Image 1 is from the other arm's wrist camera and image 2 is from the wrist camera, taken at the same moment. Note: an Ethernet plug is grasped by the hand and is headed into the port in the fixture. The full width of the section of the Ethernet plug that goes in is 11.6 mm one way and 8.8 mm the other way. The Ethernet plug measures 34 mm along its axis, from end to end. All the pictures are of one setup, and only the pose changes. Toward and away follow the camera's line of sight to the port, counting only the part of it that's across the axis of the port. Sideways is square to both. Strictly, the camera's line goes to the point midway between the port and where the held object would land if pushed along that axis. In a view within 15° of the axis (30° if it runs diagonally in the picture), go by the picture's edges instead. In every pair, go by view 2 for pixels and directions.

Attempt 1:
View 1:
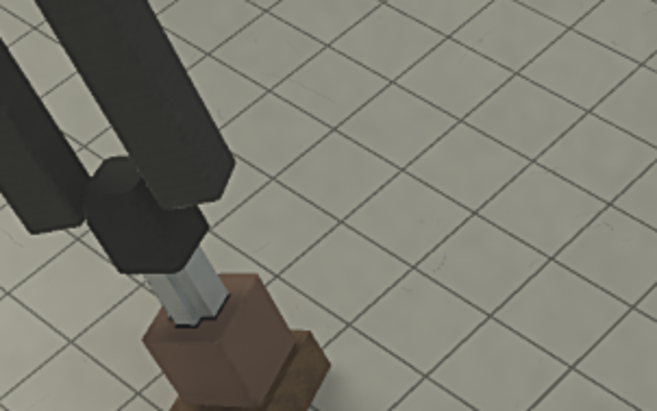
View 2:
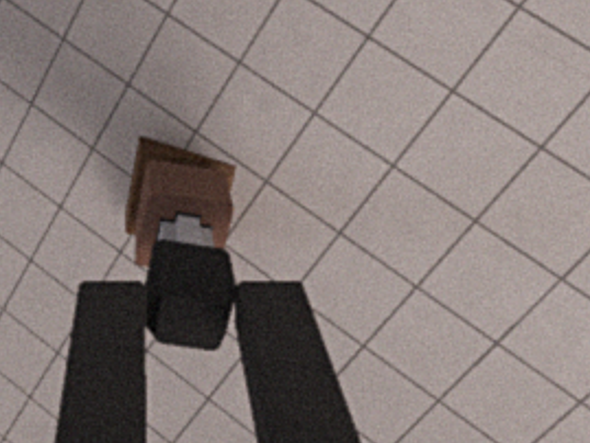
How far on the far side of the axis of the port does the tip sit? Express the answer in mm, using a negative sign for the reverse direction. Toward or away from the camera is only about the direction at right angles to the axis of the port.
0.1
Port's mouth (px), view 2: (183, 236)
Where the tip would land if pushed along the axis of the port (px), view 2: (183, 236)

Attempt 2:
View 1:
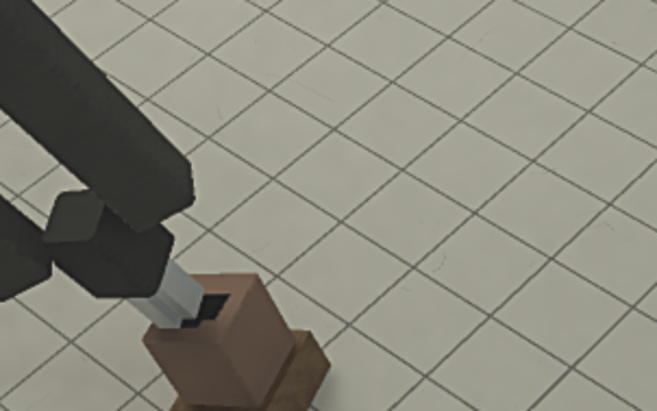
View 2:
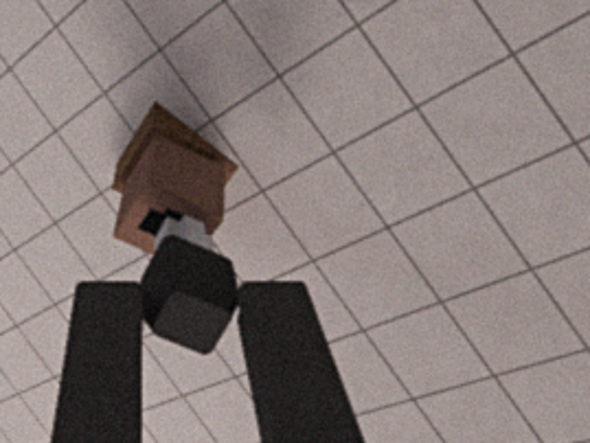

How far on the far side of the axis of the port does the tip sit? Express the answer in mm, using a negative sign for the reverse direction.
0.5
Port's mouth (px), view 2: (167, 228)
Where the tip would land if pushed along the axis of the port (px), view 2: (183, 232)

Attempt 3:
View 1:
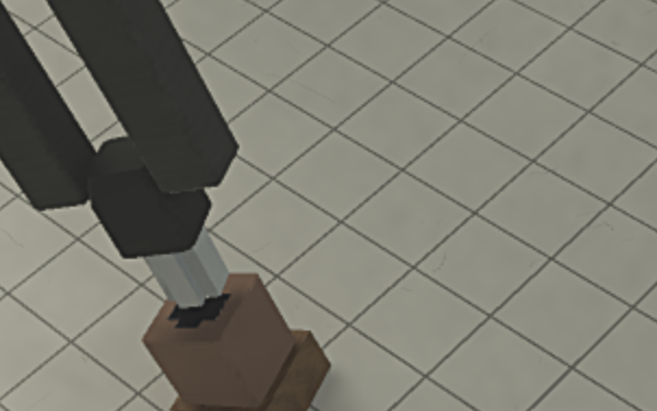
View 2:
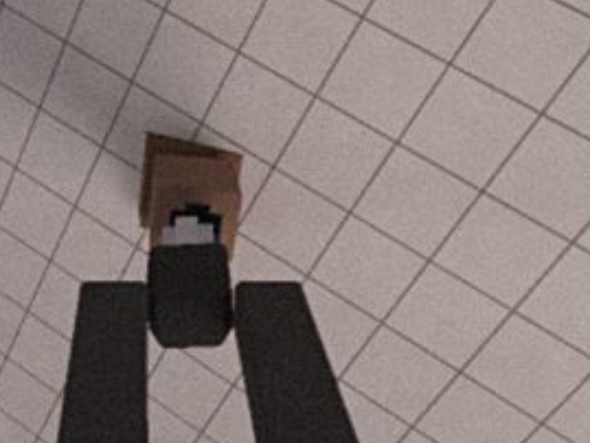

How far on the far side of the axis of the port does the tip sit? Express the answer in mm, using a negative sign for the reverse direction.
0.8
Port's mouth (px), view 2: (195, 225)
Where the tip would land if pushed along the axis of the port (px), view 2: (187, 229)

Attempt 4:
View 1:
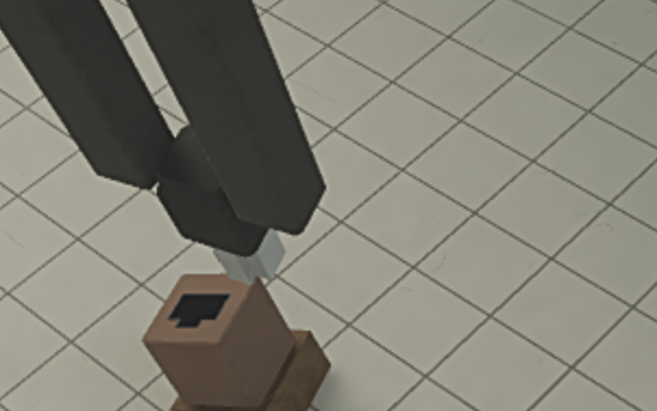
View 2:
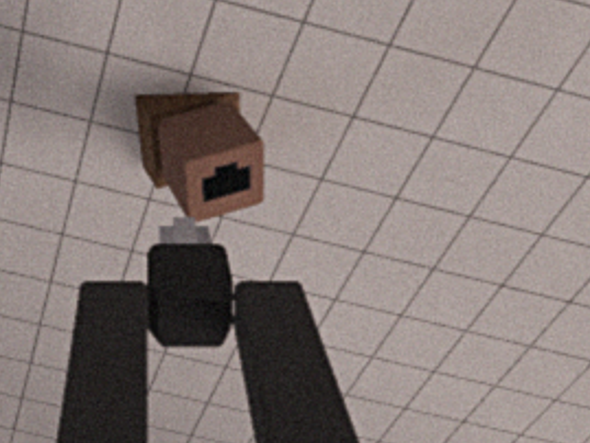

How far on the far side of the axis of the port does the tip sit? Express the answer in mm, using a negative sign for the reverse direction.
0.5
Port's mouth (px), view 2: (226, 183)
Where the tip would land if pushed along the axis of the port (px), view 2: (172, 218)
